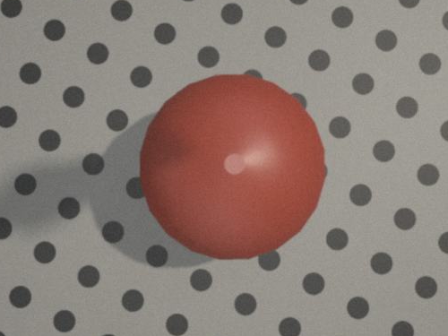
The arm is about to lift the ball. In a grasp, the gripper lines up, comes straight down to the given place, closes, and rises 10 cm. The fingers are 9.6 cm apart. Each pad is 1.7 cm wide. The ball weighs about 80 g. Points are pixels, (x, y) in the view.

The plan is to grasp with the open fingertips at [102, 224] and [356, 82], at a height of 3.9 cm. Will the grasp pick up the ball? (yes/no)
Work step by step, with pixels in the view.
Way in: clear.
The fingers overlap it by 2.4 cm from their tips.
Width at the pads: 6.0 cm
Once gripped, the pads press on it about 10° from head-on.
Weight: about 80 g
Center of mass: [232, 166], 0.4 cm horizontally from the middle of where it's gripped
The pads can hold that.
Answer: yes
